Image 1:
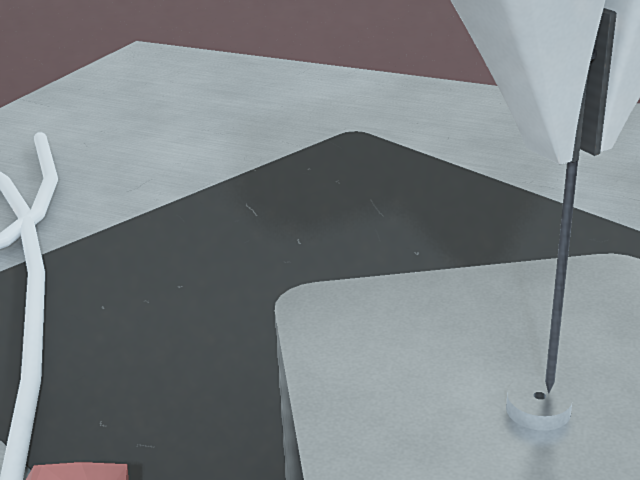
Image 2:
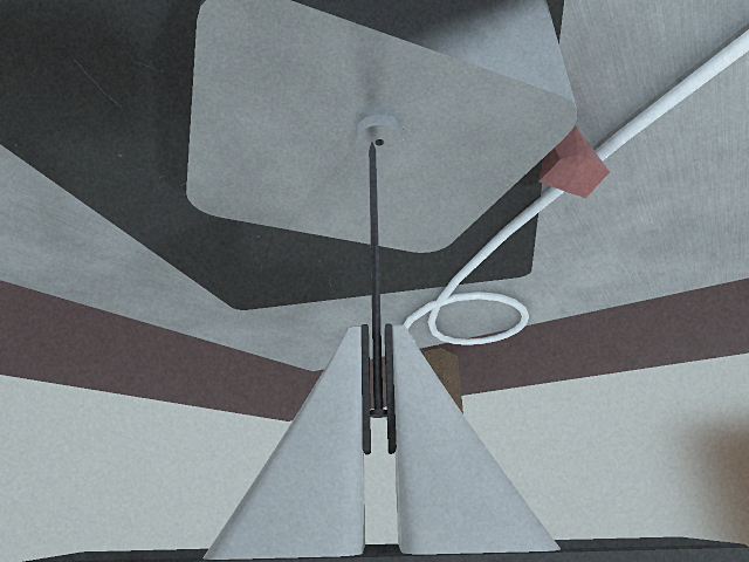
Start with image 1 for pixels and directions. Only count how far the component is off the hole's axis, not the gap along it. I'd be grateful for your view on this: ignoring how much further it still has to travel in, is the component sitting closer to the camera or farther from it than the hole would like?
farther
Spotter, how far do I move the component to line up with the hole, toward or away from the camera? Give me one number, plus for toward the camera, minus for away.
+1.1 mm
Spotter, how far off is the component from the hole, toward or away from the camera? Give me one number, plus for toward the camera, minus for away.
-1.1 mm
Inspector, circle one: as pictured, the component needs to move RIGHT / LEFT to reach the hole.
Left
